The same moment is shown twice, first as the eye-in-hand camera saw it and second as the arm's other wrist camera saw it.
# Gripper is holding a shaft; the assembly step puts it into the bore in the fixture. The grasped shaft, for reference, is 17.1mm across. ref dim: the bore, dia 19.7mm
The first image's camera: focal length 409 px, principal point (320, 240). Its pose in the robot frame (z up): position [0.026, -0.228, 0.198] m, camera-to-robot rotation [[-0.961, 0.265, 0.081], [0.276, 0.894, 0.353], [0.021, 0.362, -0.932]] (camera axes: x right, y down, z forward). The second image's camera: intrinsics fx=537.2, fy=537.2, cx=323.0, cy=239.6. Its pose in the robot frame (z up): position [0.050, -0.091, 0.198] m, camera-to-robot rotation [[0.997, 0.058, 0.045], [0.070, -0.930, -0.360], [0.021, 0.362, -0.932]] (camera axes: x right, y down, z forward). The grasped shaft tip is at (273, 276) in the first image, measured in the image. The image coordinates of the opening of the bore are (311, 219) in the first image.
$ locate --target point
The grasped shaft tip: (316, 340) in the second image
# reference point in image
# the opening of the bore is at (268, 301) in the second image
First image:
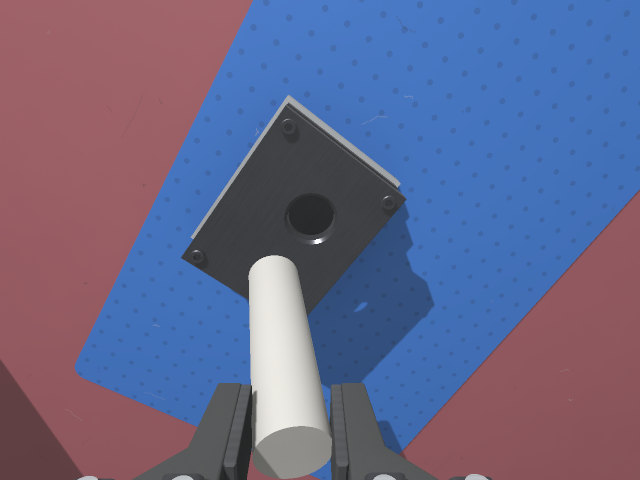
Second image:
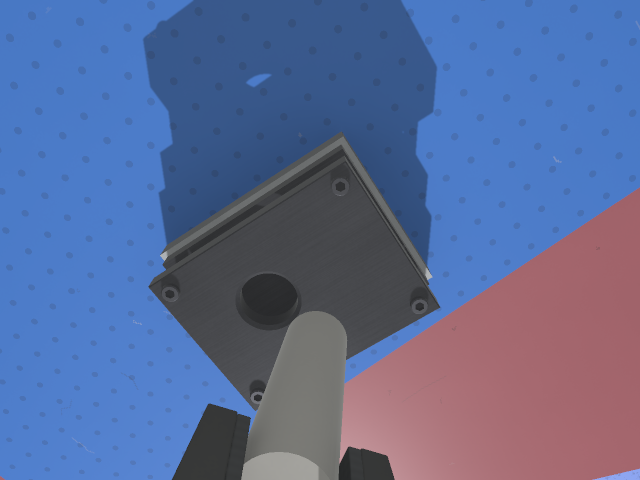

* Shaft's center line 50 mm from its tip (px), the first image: (286, 390)
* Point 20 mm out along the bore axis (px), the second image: (263, 332)
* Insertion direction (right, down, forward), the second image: [-0.02, -0.36, 0.93]
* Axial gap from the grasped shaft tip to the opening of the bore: 32.7 mm
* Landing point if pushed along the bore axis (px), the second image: (315, 287)
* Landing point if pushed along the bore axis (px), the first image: (280, 242)
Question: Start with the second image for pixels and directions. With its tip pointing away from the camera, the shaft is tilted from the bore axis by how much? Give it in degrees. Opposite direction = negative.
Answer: +10
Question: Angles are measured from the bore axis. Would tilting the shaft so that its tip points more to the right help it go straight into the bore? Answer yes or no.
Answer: no
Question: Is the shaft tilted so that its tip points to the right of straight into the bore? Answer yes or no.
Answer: yes
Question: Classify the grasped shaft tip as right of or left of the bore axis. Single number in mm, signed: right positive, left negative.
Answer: +15.4
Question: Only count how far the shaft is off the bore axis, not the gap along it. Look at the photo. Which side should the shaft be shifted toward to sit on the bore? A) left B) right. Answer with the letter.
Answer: A
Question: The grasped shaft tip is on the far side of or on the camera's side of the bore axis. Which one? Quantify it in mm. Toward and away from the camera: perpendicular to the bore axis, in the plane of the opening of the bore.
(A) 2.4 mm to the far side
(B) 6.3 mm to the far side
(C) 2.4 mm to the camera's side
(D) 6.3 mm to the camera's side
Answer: D
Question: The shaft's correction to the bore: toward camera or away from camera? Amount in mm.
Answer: Away from camera, 6.3 mm.
